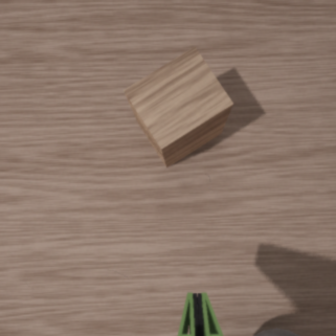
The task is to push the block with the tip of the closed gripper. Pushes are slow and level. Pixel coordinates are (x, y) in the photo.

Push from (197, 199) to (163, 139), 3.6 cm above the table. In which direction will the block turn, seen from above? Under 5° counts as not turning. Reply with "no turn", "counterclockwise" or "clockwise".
clockwise
